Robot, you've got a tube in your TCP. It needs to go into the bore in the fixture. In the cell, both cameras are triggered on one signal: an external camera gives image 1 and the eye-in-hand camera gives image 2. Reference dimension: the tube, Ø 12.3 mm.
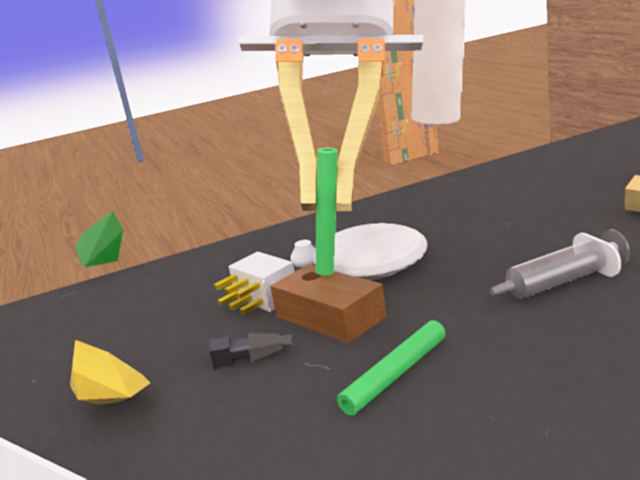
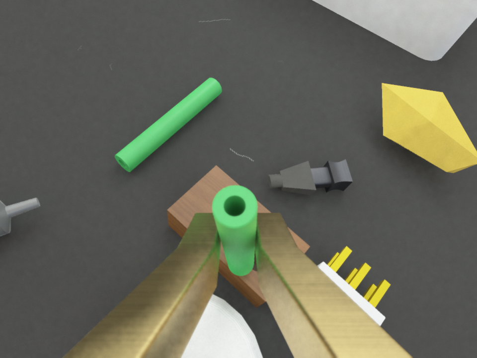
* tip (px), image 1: (324, 271)
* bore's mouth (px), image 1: (311, 276)
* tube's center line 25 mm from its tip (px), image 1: (325, 234)
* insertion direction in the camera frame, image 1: [0.15, 0.91, 0.38]
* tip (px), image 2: (240, 262)
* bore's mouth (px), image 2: (258, 258)
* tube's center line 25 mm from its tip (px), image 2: (239, 250)
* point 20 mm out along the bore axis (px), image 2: (267, 246)
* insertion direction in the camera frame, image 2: [-0.14, 0.43, 0.89]
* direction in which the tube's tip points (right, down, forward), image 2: [0.03, 0.40, 0.92]
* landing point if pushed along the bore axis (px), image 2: (240, 263)
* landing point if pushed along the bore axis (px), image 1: (325, 272)
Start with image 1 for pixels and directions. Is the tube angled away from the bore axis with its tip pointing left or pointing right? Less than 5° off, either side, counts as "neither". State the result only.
left
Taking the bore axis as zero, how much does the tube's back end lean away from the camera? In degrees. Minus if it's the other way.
1
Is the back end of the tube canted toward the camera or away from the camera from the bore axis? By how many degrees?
1° away
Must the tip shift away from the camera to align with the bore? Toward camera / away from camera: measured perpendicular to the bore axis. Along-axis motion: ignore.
no
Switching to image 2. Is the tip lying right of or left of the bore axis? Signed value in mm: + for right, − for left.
-8.7
